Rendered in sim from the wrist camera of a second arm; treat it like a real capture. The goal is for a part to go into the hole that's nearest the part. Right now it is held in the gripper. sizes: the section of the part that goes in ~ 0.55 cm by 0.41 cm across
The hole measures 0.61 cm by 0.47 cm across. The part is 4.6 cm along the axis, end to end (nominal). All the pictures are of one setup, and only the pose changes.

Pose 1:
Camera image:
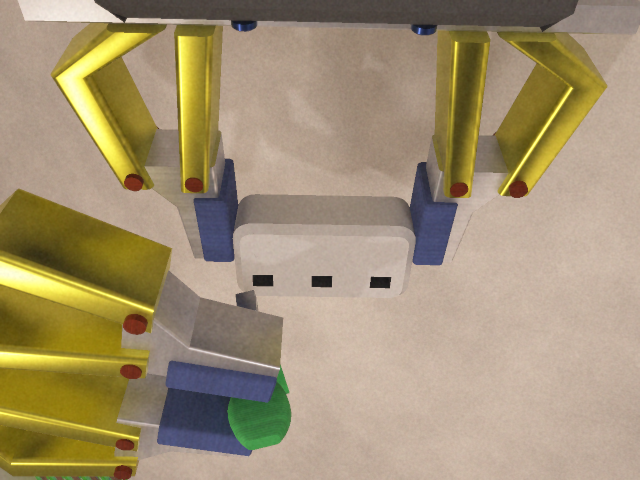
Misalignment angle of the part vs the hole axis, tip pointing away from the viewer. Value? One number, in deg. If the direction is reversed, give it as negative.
-1
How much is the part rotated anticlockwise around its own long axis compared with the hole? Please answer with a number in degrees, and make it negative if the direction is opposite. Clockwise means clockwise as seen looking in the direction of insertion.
9
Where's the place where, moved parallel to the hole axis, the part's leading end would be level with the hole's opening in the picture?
(247, 285)

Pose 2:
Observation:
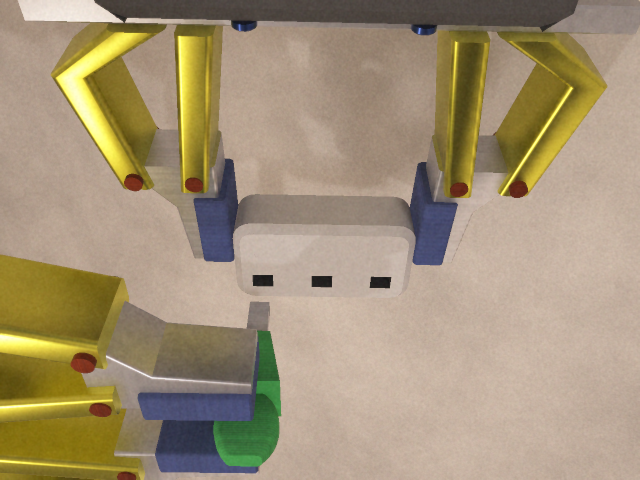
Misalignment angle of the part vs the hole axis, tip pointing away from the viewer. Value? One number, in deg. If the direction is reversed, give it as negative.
0
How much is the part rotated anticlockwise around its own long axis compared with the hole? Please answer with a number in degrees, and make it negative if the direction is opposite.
0
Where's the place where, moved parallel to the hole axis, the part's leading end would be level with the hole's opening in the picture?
(262, 280)
